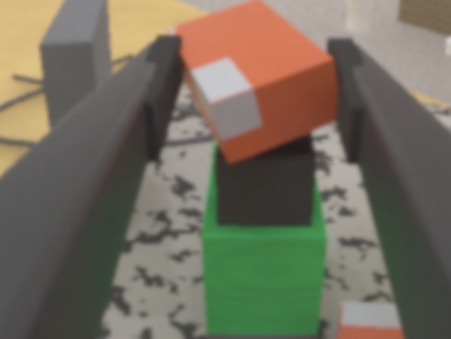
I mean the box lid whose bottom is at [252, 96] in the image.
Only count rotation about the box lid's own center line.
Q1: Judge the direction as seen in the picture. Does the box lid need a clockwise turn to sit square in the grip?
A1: yes

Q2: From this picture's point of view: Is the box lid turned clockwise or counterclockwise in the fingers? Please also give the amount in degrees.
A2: counterclockwise, 20°

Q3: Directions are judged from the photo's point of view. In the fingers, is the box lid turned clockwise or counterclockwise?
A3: counterclockwise

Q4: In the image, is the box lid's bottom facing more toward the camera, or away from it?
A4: away
